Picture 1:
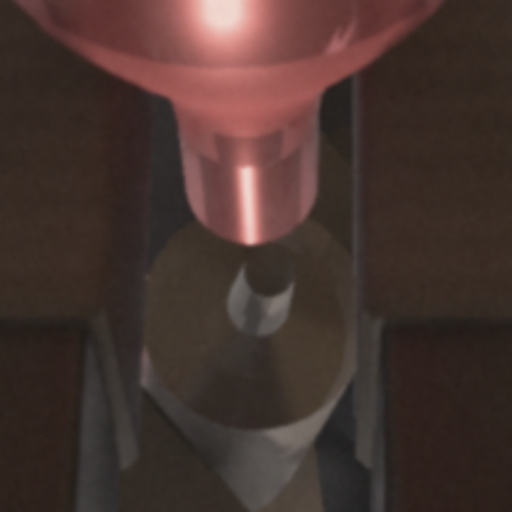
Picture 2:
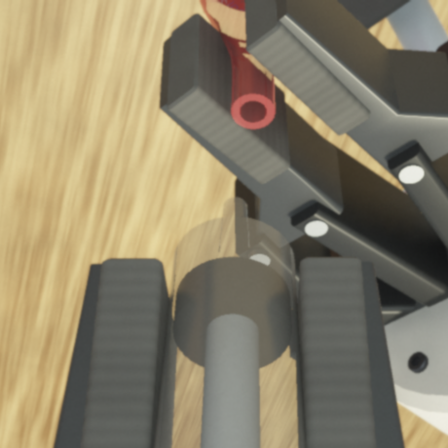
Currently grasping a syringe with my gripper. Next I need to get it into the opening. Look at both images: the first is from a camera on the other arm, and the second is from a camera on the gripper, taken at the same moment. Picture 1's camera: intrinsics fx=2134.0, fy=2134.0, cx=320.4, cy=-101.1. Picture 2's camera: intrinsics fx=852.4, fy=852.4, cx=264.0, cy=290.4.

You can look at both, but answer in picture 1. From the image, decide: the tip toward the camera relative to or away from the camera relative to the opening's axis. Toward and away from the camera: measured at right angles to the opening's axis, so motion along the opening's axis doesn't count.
Away
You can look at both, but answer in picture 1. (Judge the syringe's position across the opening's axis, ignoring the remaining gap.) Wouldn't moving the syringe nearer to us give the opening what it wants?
Yes
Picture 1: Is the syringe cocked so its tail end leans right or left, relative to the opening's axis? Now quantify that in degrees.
5° left
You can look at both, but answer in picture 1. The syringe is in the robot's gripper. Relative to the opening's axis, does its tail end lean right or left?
Left
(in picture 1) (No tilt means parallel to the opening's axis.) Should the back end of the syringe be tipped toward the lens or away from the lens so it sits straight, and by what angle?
Toward the lens, 6°
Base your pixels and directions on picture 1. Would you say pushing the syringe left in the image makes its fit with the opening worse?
No
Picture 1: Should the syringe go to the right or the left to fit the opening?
It should go to the left.
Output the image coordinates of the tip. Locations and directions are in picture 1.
(269, 271)
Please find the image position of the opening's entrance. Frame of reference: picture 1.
(251, 180)
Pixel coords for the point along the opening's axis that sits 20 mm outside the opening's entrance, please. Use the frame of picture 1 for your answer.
(258, 296)
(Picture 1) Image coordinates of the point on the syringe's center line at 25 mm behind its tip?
(243, 347)
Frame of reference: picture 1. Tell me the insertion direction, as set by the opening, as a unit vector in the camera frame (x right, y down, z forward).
[0.01, -0.49, -0.87]
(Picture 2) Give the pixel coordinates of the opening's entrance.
(253, 111)
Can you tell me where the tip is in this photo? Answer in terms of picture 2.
(235, 206)
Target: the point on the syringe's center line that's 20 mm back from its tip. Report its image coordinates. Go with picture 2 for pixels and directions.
(233, 299)
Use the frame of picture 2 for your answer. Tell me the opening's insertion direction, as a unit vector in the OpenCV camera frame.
[-0.01, -0.77, 0.64]
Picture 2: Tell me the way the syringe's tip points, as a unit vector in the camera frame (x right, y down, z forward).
[-0.01, -0.68, 0.74]
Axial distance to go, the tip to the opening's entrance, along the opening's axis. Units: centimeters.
2.45 cm
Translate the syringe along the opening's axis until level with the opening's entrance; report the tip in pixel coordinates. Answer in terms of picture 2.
(237, 102)
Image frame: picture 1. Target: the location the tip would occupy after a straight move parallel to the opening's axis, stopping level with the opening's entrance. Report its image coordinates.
(263, 128)
